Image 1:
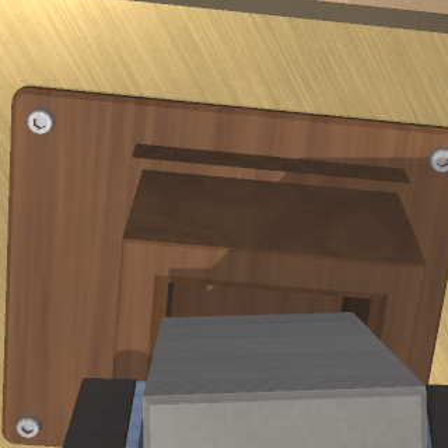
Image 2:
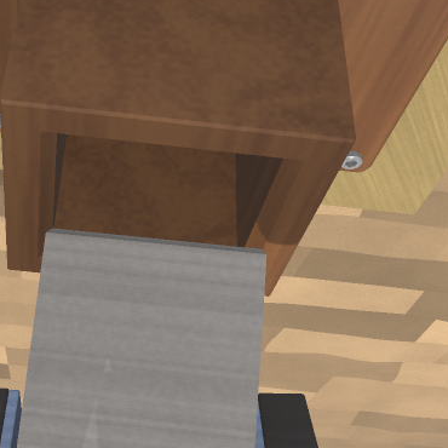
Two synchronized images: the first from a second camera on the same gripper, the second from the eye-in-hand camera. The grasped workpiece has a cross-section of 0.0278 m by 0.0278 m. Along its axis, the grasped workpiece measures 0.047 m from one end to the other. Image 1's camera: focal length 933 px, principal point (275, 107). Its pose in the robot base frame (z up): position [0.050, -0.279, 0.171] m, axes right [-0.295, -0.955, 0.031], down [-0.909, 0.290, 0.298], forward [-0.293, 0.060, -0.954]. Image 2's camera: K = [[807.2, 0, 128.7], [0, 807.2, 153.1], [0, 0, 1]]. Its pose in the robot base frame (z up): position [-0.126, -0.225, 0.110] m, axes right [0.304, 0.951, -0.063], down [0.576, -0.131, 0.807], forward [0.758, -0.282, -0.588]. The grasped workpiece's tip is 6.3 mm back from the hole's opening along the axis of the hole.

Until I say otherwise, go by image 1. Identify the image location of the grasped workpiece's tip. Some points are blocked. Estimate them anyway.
(258, 410)
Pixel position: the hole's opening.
(259, 386)
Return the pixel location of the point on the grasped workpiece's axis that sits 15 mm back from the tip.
(266, 441)
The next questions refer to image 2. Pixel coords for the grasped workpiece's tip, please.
(156, 254)
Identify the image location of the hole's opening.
(156, 215)
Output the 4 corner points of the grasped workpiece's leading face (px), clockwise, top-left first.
(52, 228), (260, 249), (240, 275), (73, 258)
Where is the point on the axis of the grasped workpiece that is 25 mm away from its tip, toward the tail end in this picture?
(138, 439)
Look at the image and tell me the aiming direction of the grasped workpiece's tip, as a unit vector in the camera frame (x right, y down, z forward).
[0.11, -0.96, 0.27]
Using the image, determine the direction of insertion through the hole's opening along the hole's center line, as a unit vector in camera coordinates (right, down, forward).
[0.06, -0.81, 0.59]
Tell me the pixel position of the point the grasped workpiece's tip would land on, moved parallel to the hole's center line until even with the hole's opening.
(158, 216)
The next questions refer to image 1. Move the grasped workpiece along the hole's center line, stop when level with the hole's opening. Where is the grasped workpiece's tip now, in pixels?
(258, 384)
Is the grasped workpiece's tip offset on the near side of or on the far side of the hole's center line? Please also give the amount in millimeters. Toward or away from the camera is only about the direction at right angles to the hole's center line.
near side, 0.2 mm
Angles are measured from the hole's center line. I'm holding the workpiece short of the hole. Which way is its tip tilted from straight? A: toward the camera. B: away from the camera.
B
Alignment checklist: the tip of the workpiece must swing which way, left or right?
right
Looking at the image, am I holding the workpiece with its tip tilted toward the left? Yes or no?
Yes
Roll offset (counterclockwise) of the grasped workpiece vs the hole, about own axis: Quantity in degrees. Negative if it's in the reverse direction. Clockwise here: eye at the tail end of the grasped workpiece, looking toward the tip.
6.1
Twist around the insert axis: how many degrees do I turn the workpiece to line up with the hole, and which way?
6.1°, clockwise
